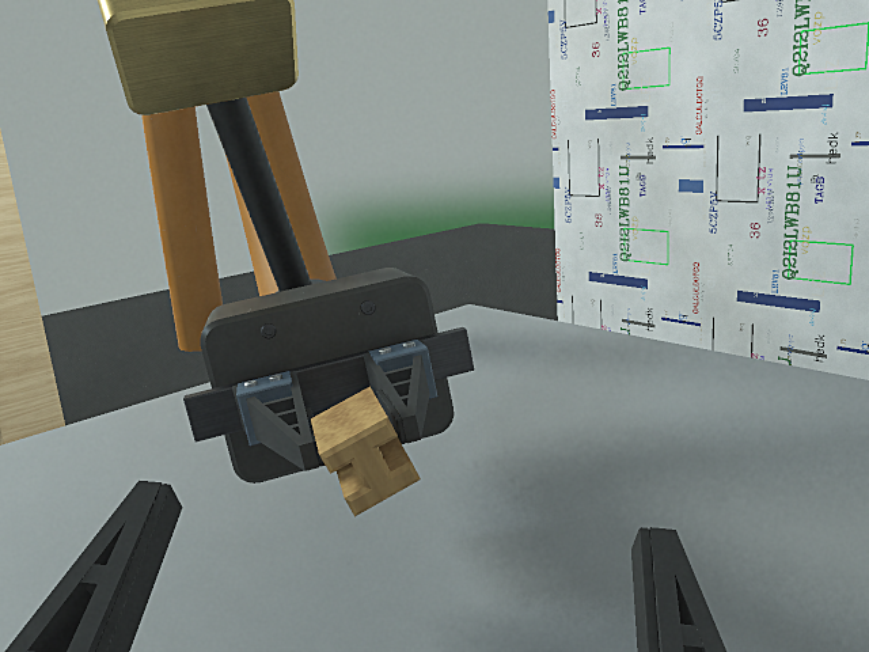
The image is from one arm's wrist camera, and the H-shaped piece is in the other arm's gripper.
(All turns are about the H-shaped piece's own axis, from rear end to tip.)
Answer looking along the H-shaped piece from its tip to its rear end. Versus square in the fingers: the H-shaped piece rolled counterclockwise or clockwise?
Counterclockwise
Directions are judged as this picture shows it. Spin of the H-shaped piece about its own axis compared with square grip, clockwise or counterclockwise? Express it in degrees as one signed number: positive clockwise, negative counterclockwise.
-15
